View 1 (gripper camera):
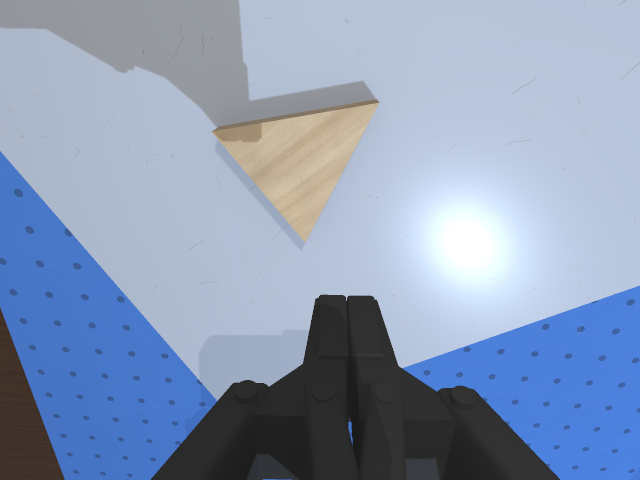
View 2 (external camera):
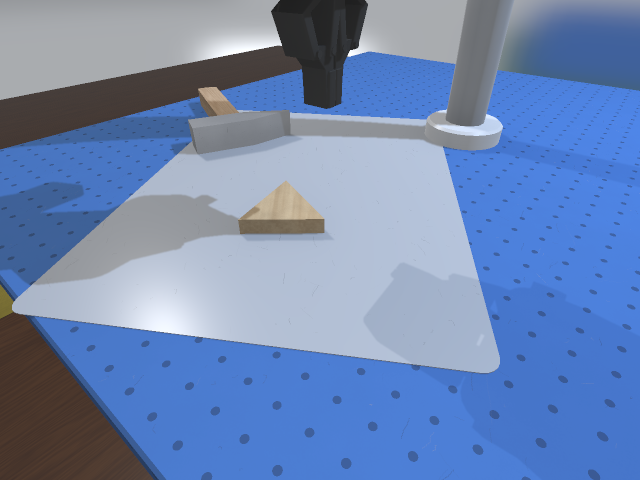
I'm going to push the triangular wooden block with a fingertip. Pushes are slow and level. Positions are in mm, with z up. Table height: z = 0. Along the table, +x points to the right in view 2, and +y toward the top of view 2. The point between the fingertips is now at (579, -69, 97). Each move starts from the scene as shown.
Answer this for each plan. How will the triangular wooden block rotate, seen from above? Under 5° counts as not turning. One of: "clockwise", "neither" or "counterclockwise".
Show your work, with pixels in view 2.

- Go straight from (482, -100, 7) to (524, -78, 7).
Center of mass: (283, 211)
Path: (197, 232) to (255, 217)
Looking along the push, its line passes 3 mm left of the center of mass.
The fingertip meets that side 54° from head-on, so it slides along it, and the force ends up right of the center of mass.
That turns it counterclockwise.
Answer: counterclockwise

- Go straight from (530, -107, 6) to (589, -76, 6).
Center of mass: (283, 211)
Path: (258, 238) to (333, 216)
Looking along the push, its line passes 26 mm right of the center of mass.
Pushing on the right turns it counterclockwise.
Answer: counterclockwise

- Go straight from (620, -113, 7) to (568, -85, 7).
Center of mass: (283, 211)
Path: (375, 243) to (308, 222)
Looking along the push, its line passes 4 mm left of the center of mass.
That leaves almost no lever to turn it.
Answer: neither
